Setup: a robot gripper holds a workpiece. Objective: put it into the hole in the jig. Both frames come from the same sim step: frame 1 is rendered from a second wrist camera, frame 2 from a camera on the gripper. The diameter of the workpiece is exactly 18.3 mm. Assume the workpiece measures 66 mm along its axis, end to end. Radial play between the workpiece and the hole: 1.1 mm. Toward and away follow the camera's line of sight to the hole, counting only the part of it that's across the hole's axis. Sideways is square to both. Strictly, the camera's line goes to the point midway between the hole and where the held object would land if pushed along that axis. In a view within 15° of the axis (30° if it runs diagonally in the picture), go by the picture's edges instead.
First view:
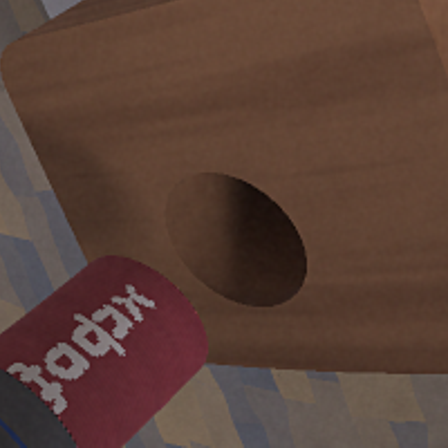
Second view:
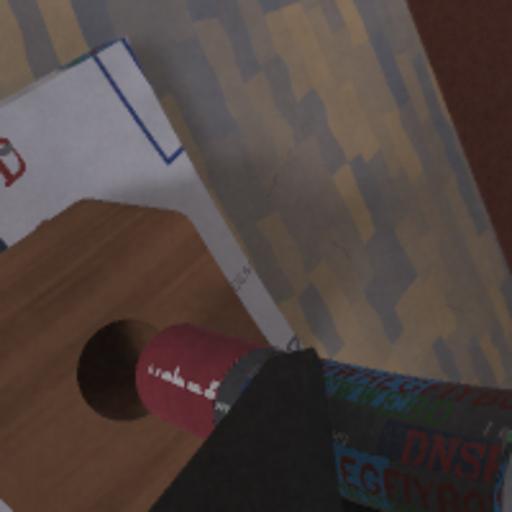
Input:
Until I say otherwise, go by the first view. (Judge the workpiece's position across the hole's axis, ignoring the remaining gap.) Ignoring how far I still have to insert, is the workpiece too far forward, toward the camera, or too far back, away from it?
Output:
It's too far back.

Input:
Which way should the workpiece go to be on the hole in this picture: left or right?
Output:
right

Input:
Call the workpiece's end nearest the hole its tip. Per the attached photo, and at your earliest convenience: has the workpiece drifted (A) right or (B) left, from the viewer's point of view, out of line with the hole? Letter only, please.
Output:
B

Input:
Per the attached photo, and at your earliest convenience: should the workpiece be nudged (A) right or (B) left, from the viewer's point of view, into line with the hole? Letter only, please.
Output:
A
